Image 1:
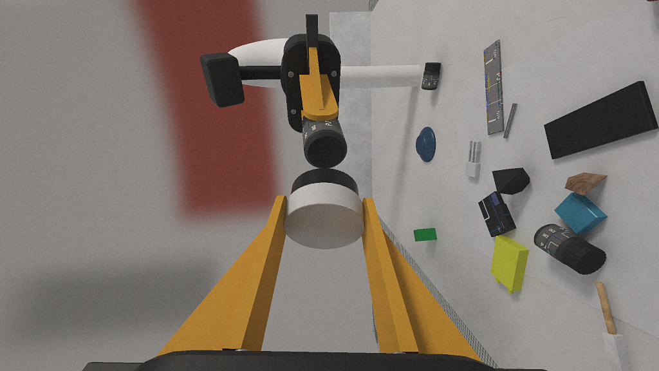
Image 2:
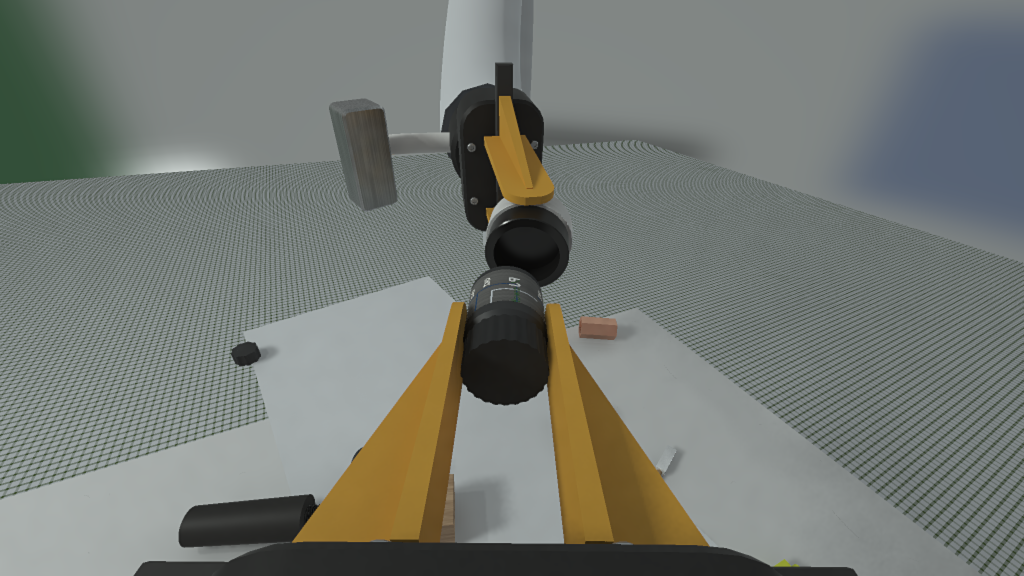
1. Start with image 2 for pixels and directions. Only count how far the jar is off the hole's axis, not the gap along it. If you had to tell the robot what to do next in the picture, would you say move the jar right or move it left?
I'd say move it right.
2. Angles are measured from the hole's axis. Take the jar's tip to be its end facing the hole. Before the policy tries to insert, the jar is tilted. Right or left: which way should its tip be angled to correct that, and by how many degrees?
Right, 6 degrees
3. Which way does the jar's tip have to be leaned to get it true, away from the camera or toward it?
Toward
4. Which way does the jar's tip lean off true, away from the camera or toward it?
Away
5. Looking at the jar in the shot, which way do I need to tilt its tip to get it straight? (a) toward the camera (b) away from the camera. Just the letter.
a
